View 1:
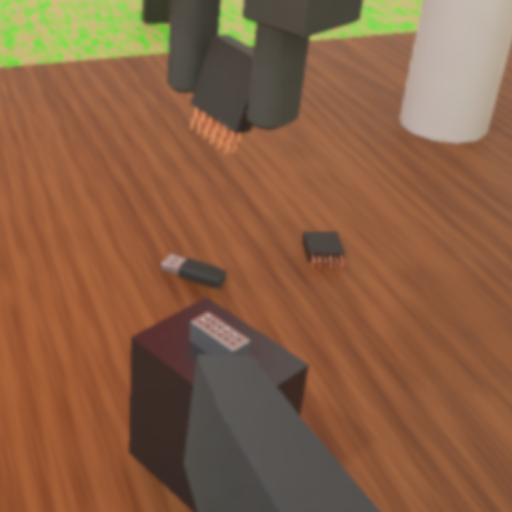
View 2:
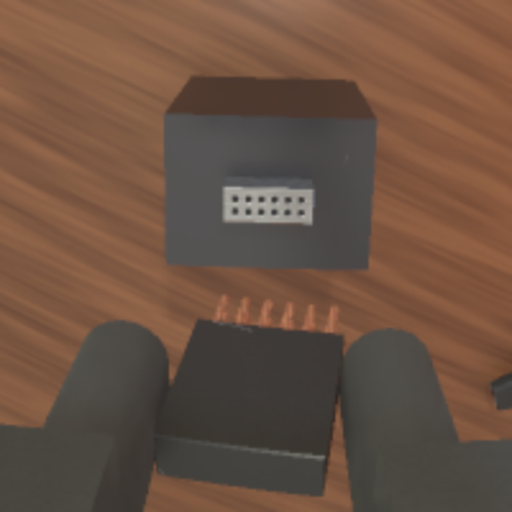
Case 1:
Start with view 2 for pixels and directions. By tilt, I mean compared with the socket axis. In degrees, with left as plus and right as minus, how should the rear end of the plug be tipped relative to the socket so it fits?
-9°
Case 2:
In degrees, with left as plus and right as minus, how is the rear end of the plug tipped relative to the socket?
+9°
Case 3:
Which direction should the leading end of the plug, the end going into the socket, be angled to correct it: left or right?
left
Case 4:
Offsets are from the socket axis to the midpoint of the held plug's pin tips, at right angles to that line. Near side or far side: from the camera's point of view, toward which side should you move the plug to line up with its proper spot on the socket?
Far side
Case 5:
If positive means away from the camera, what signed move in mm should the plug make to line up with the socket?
+10.3 mm
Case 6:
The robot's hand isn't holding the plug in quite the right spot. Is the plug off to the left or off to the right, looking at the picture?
It's off to the right.
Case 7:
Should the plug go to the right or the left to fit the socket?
It should go to the left.
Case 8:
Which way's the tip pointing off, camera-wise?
Toward the camera.
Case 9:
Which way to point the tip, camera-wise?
Away from the camera.
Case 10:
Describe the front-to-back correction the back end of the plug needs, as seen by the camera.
Leaning toward the camera
